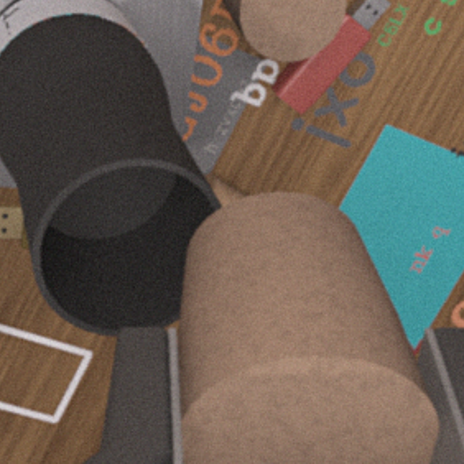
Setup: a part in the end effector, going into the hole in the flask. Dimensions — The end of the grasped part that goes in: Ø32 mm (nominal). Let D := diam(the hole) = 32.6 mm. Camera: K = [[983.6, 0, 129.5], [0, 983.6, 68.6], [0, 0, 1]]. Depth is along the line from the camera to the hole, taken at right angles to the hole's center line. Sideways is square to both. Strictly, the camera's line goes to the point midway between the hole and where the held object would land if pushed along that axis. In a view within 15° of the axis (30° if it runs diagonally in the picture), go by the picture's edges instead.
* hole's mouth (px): [132, 250]
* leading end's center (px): [274, 259]
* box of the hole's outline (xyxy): [40, 166, 221, 329]
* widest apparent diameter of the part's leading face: 177 px
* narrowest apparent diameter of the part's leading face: 128 px
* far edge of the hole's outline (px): [168, 318]
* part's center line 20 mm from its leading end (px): [291, 360]
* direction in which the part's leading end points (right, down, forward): [0.00, -0.54, 0.84]
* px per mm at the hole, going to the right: 5.7
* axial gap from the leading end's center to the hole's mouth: 19.6 mm
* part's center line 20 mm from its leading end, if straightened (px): [320, 333]
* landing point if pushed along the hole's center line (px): [237, 203]
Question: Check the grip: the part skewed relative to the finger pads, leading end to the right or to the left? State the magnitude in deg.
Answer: 0°
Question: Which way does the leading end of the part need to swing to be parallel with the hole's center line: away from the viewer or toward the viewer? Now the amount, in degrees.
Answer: 8° away
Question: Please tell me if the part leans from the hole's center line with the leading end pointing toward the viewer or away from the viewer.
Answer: toward
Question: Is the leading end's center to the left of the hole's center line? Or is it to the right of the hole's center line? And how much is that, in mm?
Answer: 20.3 mm right
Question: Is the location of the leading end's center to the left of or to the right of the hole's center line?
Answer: right
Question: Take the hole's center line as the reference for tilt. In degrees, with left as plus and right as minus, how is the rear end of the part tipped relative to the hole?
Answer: +15°
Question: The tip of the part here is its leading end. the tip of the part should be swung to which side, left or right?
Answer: left
